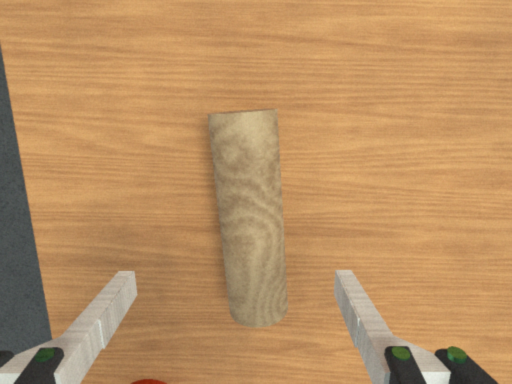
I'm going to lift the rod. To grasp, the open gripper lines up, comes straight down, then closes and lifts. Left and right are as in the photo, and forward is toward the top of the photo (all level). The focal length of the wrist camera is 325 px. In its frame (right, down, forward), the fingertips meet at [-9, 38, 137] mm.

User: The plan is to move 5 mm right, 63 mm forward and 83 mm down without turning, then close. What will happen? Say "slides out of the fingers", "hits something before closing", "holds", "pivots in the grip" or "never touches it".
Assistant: holds

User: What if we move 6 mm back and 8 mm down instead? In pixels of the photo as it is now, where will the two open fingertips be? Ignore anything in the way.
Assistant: [144, 285] and [329, 284]

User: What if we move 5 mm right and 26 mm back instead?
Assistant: [154, 333] and [342, 332]

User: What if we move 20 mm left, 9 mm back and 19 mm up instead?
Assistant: [65, 331] and [290, 330]

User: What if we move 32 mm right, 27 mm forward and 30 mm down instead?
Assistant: [217, 201] and [389, 200]
